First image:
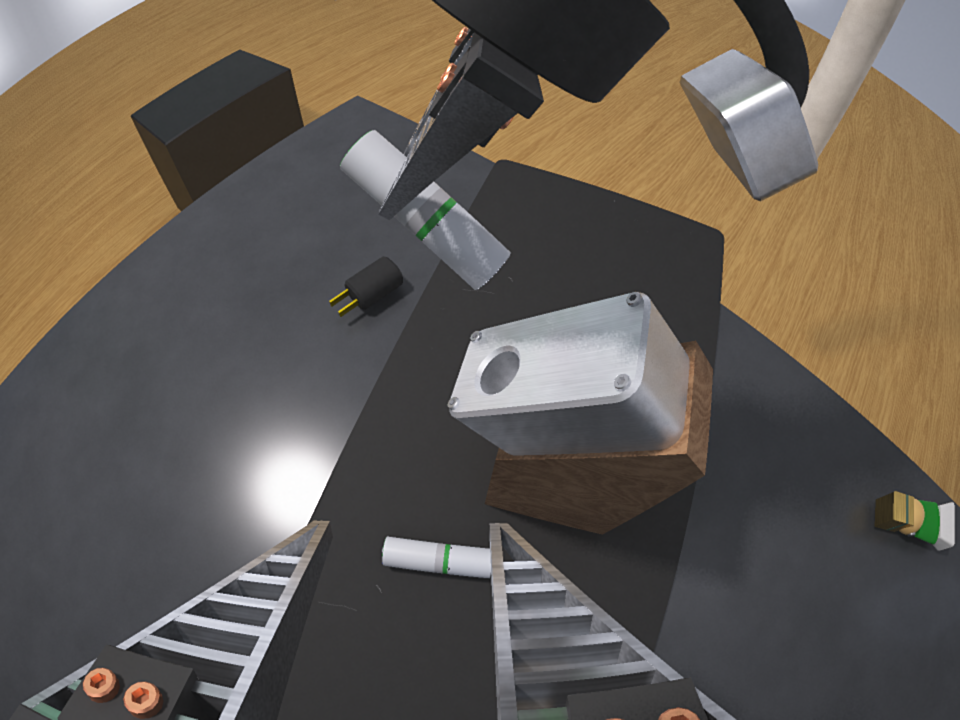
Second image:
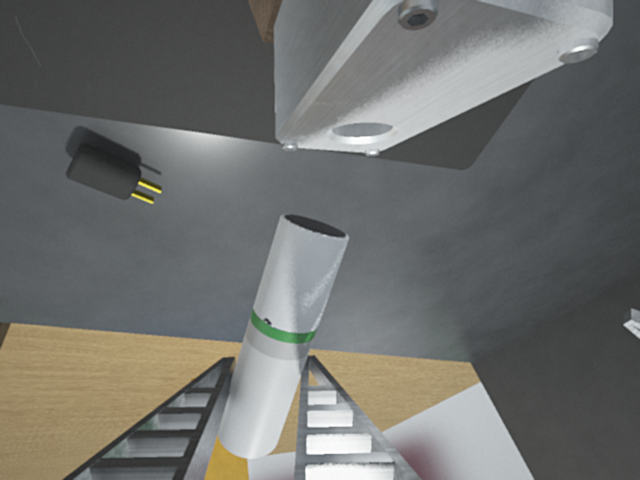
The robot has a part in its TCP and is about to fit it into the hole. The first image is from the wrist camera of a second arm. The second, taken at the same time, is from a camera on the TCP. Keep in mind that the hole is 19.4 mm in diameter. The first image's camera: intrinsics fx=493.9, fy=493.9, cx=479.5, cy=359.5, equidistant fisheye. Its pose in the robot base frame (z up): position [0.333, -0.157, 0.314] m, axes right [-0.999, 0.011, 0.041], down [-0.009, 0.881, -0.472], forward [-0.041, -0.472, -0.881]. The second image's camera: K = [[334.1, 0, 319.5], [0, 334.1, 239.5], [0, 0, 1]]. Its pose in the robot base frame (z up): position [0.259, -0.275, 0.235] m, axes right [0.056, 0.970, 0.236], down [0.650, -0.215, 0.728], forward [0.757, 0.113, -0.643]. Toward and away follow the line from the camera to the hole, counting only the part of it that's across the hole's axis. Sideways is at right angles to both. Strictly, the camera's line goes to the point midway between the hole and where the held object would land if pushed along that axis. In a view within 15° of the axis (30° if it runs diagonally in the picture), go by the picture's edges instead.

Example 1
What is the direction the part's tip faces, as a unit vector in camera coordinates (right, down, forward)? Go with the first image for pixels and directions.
[0.73, 0.65, 0.22]
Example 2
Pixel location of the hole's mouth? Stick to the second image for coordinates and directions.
(361, 134)
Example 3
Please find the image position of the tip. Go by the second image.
(315, 225)
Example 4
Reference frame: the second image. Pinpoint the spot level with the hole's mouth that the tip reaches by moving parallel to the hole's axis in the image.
(313, 109)
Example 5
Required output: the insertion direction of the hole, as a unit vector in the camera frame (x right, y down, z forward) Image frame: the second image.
[-0.01, -1.00, -0.02]
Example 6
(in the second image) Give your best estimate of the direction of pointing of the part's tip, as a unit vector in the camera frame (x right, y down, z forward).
[0.31, -0.93, -0.20]
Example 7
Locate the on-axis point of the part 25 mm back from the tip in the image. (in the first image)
(441, 223)
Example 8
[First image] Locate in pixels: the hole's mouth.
(496, 370)
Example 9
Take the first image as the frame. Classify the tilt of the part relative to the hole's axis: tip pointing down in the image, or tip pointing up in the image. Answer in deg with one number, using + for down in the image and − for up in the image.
0.6
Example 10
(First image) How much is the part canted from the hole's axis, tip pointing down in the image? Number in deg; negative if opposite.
0.6
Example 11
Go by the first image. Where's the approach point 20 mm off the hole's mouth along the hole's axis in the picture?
(462, 342)
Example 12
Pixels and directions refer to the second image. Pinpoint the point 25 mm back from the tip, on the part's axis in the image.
(287, 311)
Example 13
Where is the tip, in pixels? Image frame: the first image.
(493, 271)
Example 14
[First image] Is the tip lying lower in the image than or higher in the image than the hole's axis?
Higher
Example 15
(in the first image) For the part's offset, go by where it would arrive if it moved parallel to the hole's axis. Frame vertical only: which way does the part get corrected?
Toward the bottom
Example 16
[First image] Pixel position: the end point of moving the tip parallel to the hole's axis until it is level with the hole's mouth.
(540, 318)
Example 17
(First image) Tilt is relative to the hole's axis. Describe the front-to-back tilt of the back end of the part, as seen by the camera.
Leaning away from the camera
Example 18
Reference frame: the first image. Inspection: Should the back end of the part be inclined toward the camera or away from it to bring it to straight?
The back end should be inclined 21.8° toward the camera.
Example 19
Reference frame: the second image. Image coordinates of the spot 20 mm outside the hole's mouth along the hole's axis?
(362, 197)
